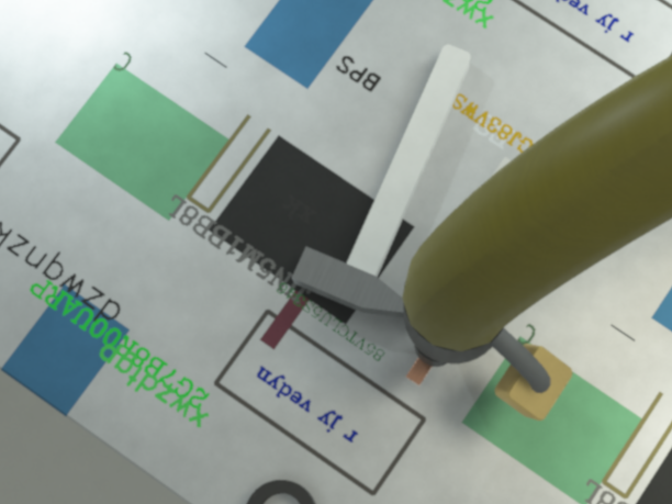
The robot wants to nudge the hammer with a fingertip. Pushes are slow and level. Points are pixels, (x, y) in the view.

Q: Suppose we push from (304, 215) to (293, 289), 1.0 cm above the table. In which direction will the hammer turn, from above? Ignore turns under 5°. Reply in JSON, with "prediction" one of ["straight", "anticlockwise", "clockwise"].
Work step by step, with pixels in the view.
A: In the view, it goes mostly down.
The center of mass is at (356, 271).
The push's line passes left of the center of mass.
Pushing down, left of the center of mass, turns it counterclockwise.
Answer: {"prediction": "anticlockwise"}
